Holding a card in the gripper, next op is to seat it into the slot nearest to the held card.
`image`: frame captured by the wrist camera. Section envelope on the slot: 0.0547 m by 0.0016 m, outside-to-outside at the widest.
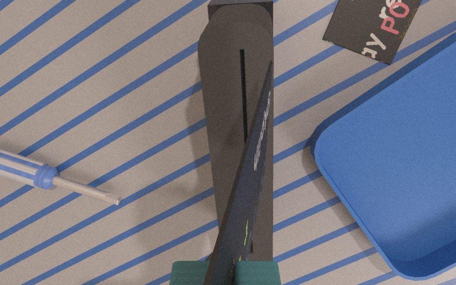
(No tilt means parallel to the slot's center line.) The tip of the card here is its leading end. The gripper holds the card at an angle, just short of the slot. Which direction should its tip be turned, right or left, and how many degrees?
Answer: Left, 7 degrees
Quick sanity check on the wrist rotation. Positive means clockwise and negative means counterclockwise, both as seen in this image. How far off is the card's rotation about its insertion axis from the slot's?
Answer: 4°
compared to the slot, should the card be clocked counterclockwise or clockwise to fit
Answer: counterclockwise
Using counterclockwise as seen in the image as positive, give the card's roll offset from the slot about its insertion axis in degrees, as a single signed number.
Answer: -4
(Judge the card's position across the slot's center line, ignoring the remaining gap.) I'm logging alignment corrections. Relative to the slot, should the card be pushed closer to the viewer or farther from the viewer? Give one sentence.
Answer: It should be pushed farther from the viewer.
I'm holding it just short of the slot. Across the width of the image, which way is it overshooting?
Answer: To the right.
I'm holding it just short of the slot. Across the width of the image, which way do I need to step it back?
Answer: To the left.
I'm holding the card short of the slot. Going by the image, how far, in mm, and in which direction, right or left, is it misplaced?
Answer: 9.2 mm, right
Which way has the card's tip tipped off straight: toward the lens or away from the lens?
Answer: Toward the lens, by 2°.
